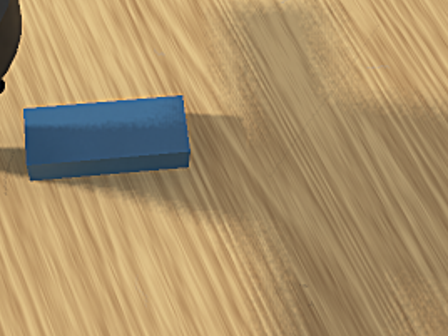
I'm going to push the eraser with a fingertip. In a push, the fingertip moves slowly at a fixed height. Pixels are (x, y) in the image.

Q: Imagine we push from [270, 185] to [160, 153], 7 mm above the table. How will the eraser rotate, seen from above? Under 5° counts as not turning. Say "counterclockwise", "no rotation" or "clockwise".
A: no rotation
